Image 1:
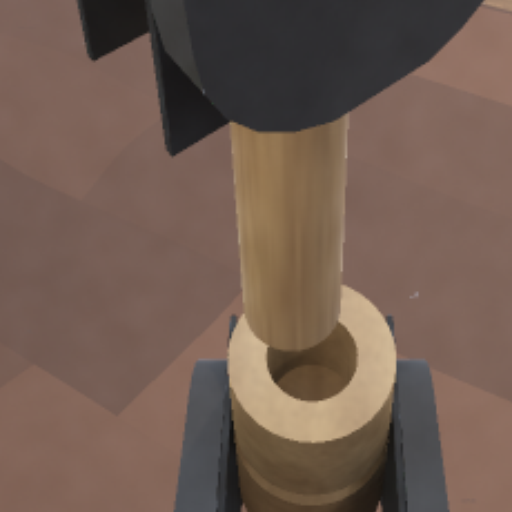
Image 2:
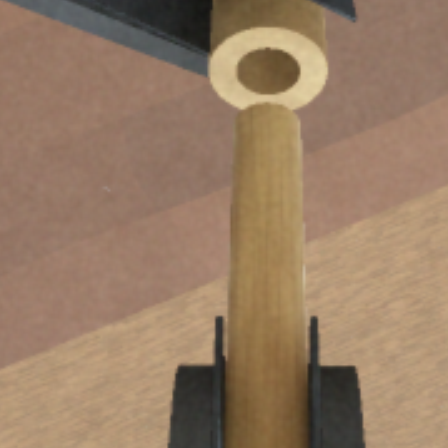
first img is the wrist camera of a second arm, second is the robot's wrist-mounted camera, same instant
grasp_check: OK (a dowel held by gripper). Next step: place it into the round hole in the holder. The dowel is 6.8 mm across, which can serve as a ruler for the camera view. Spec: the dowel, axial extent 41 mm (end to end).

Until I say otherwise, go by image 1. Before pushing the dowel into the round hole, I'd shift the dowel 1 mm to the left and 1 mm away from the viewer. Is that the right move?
No. That move goes the wrong way. Move the dowel 1 mm to the right and 1 mm away from the viewer. Then push it straight in.
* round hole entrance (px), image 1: (312, 356)
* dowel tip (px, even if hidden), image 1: (292, 307)
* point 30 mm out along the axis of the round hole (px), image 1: (313, 107)
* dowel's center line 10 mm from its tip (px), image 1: (290, 227)
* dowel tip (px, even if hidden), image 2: (266, 123)
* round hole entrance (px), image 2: (268, 71)
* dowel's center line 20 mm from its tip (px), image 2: (266, 288)
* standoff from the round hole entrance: 10 mm
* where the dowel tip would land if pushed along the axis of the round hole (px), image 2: (266, 58)
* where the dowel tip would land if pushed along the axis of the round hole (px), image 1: (293, 372)

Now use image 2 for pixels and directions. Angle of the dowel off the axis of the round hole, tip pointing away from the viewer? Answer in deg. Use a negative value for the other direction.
0.0

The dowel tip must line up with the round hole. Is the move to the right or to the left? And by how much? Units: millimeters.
0 mm
